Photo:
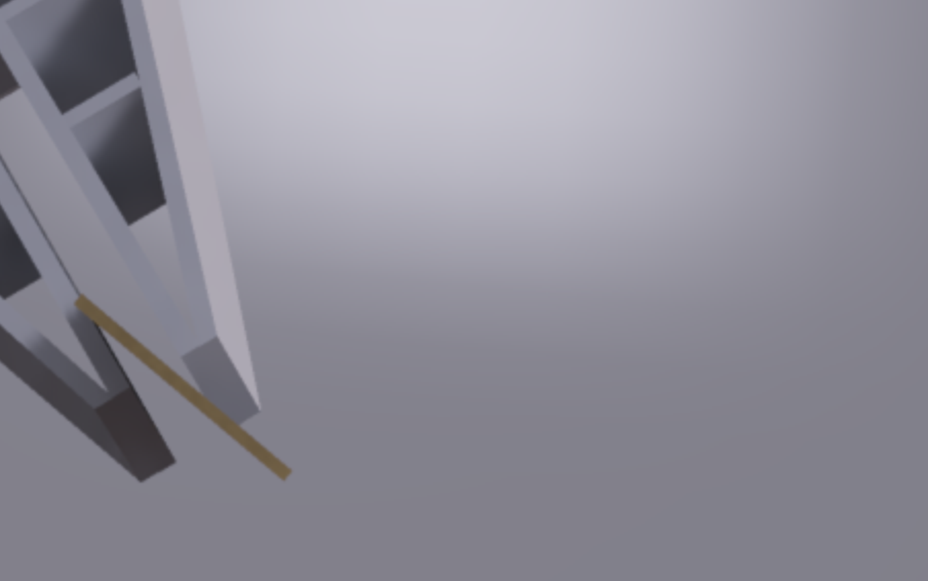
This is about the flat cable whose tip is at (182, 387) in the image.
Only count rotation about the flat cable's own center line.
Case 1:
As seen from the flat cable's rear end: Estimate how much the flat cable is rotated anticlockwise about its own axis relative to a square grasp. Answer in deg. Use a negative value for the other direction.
-19.3
